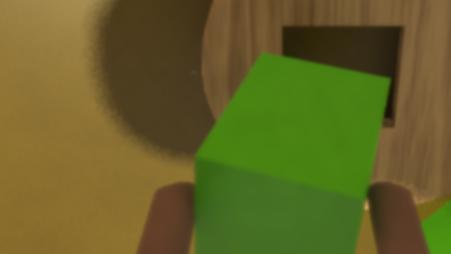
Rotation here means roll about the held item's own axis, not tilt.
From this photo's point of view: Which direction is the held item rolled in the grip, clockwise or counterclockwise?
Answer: clockwise
